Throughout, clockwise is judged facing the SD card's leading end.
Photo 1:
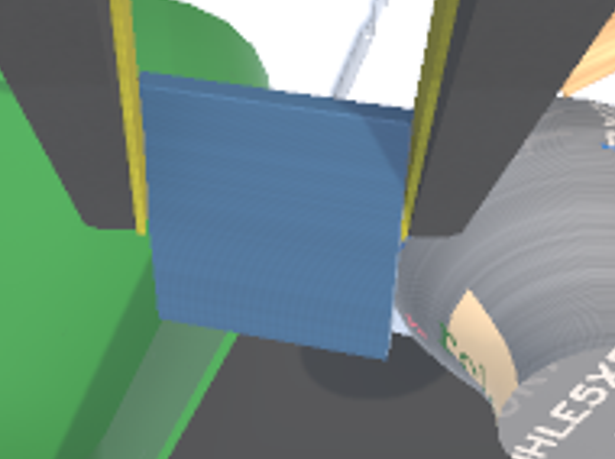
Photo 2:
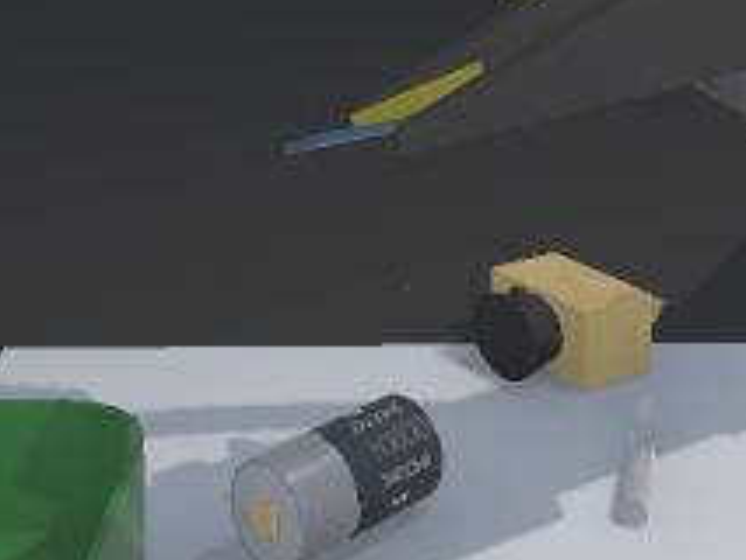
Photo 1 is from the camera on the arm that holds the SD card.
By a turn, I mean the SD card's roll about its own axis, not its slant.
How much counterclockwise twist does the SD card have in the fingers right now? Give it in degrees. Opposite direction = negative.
+13
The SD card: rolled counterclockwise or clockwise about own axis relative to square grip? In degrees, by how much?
Counterclockwise, 13°
